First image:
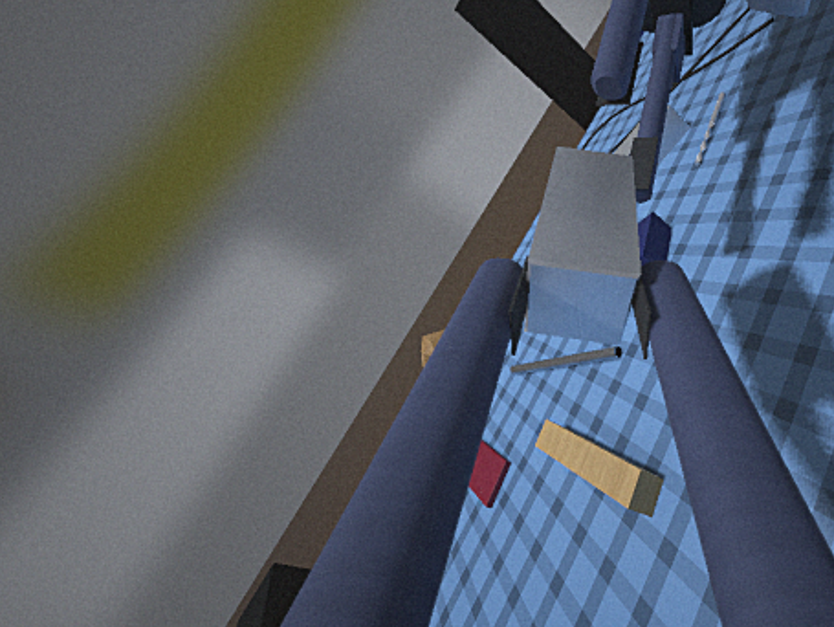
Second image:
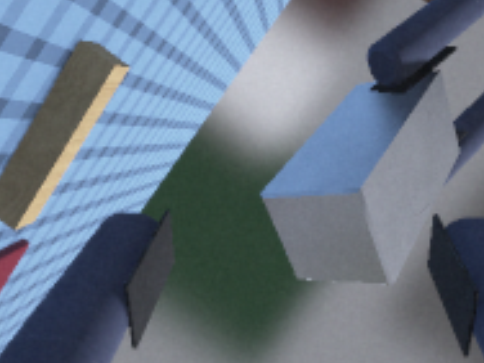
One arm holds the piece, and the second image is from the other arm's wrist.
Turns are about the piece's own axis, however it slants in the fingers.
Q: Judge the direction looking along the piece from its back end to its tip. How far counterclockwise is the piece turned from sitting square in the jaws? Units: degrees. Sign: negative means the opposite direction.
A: -6
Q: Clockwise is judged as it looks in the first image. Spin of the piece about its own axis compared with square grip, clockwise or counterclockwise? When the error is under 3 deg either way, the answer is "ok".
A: Clockwise
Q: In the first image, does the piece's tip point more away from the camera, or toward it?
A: Away
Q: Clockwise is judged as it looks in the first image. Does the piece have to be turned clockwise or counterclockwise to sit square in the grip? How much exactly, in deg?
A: Counterclockwise, 6 deg
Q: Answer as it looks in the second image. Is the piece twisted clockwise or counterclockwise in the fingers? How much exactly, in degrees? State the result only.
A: Counterclockwise, 6 deg
